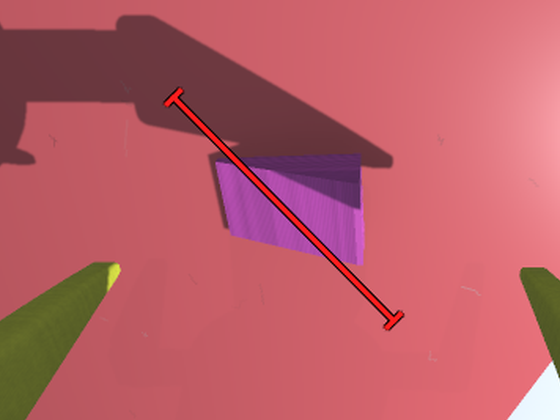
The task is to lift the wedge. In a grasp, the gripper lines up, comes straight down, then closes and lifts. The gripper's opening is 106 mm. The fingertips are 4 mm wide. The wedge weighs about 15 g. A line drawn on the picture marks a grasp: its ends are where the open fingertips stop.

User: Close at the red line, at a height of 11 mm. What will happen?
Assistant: It slips out of the fingers as they lift.
